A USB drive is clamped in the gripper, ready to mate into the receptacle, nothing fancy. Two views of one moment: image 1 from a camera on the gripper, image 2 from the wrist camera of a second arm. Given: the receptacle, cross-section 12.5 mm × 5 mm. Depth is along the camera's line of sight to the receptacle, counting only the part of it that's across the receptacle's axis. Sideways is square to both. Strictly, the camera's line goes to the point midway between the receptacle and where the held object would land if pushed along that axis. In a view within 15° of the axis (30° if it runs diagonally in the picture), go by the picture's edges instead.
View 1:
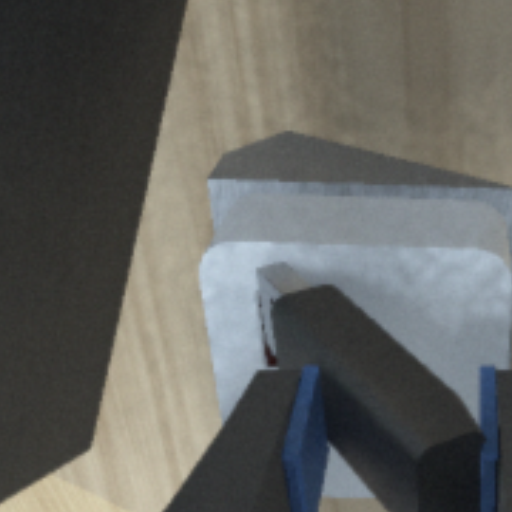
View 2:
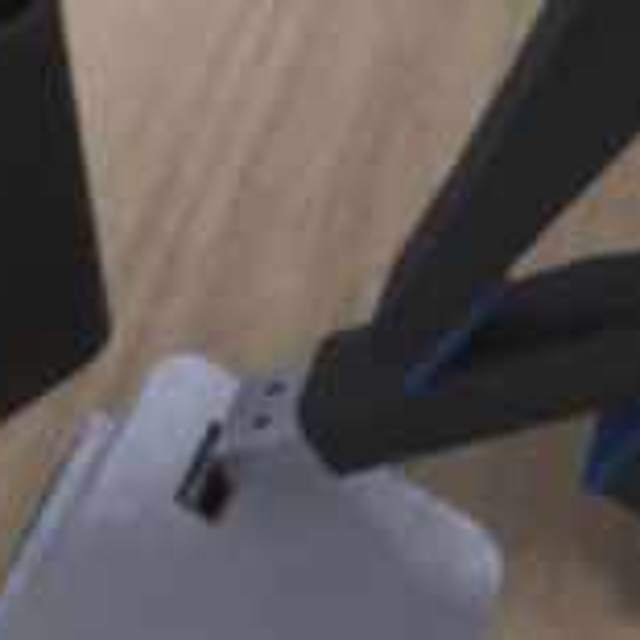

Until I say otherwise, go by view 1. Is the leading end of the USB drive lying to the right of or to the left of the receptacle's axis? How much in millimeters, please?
1.8 mm left

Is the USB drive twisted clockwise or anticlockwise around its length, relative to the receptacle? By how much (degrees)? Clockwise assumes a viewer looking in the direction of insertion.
2° anticlockwise

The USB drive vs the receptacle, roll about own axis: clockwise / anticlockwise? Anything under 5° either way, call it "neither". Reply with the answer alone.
neither

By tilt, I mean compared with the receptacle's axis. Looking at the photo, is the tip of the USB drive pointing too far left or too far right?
It's pointing too far left.

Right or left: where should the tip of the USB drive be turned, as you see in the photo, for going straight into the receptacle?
right

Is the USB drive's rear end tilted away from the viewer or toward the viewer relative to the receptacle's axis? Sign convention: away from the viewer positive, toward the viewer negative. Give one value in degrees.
-14

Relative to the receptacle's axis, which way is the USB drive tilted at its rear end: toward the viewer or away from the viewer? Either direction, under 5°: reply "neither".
toward

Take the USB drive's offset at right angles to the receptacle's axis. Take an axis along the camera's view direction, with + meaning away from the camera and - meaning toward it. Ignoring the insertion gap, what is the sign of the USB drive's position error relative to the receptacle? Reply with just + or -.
-

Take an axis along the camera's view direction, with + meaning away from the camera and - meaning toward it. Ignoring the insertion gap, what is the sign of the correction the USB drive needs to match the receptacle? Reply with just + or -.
+
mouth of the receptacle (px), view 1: (279, 330)
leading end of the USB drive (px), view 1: (275, 302)
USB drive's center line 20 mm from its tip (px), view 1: (334, 363)
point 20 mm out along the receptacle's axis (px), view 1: (253, 406)
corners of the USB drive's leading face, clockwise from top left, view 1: (254, 267), (285, 260), (295, 336), (266, 344)
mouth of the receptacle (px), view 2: (213, 471)
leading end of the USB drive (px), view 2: (235, 433)
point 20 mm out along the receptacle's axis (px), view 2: (299, 361)
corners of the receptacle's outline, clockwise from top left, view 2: (212, 420), (251, 444), (215, 523), (174, 499)
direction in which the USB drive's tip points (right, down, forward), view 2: [-0.80, 0.21, 0.56]
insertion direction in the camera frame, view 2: [-0.41, 0.54, 0.74]
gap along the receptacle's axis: 1.2 mm
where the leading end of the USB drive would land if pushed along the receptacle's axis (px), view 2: (230, 439)
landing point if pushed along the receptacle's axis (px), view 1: (277, 298)

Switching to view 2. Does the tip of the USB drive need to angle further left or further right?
Further right

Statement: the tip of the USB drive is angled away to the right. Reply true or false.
false
